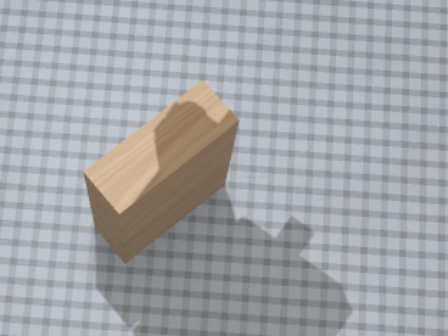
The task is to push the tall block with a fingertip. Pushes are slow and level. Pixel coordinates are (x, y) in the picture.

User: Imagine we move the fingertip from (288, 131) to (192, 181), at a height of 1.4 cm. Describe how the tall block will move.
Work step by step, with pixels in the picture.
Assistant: In the picture, it goes mostly left.
The center of mass is at (161, 178). Projected to the push's height, it's at (160, 198).
The push's line passes through the center of mass.
Pushing left, through the center of mass, slides it with almost no turn.
Answer: It slides along with almost no turn.
